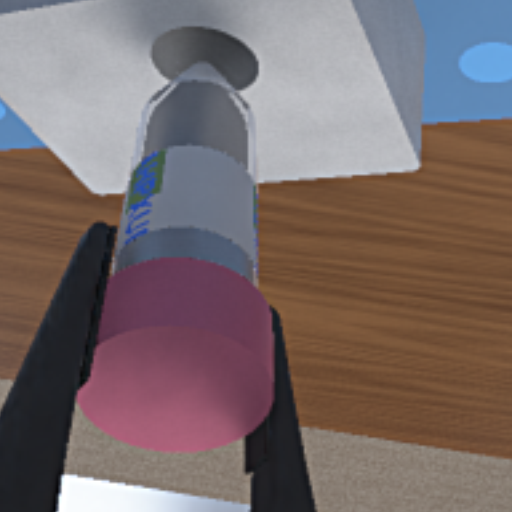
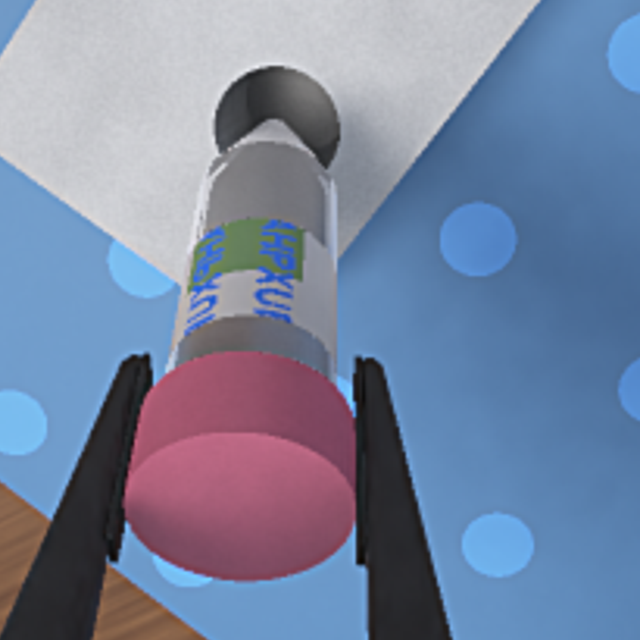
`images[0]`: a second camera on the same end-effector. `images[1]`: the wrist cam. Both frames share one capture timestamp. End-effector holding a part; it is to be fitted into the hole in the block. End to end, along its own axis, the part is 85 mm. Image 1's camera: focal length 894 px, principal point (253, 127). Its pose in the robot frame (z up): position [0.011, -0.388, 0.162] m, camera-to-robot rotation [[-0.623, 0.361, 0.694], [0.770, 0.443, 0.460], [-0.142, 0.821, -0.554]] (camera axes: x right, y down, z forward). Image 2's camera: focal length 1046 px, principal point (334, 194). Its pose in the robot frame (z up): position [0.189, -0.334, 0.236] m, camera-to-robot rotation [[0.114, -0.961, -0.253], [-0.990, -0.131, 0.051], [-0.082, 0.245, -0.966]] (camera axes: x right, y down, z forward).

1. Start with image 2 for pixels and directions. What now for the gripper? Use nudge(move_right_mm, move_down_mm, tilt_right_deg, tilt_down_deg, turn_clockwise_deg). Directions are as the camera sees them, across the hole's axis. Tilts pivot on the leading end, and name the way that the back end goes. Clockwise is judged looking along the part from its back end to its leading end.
nudge(0.1, 0.0, -4, -21, 0)
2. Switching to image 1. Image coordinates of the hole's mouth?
(204, 62)
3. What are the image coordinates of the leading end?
(202, 73)
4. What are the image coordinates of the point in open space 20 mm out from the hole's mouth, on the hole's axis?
(188, 136)
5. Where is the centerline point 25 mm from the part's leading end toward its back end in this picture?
(196, 140)
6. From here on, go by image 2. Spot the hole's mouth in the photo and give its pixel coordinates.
(276, 130)
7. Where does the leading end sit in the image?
(274, 132)
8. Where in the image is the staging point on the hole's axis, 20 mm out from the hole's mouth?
(261, 151)
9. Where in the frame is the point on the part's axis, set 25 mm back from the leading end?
(267, 212)
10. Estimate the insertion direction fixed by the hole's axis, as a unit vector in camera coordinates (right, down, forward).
[0.08, -0.25, 0.97]
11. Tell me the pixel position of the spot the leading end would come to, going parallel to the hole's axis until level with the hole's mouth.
(276, 129)
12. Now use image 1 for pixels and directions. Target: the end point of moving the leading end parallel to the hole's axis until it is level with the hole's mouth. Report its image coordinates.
(205, 62)
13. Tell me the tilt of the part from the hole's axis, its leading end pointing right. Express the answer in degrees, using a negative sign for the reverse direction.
-3.9
